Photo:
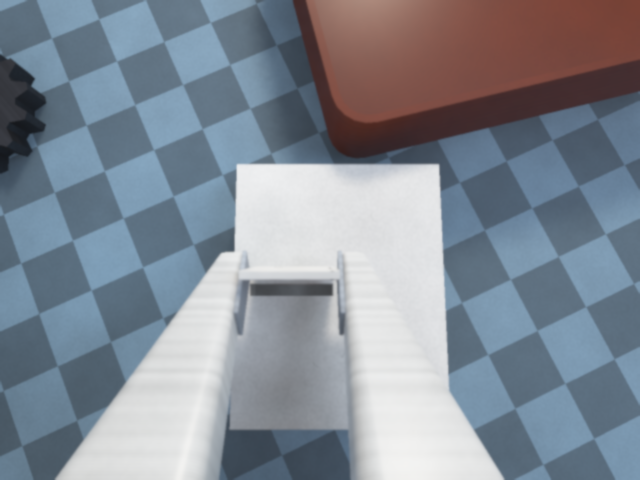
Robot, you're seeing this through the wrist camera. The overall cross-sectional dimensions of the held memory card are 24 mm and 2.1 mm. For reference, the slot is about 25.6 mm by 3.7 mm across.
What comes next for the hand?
Tilt the held memory card's back end 6 degrees up in the image, pivoting on its leading end. Move the held memory card 1.2 mm left and 5.9 mm down in the image. Then guide it straight in.
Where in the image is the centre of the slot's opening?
(291, 289)
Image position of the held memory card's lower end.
(295, 270)
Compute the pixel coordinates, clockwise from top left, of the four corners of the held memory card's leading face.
(256, 266), (334, 266), (334, 273), (256, 273)
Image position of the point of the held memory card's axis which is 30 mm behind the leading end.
(289, 274)
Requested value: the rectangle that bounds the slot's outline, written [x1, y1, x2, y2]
[249, 283, 333, 295]
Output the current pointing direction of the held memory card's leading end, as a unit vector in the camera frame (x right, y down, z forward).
[0.00, 0.06, 1.00]
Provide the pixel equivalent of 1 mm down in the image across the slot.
3.3
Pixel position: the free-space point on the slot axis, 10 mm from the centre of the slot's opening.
(289, 288)
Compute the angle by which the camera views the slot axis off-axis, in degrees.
3 degrees
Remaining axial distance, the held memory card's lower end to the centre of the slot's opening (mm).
Can't tell exactly from nearly end-on: roughly 0 to 13 mm. A look from the side would help.
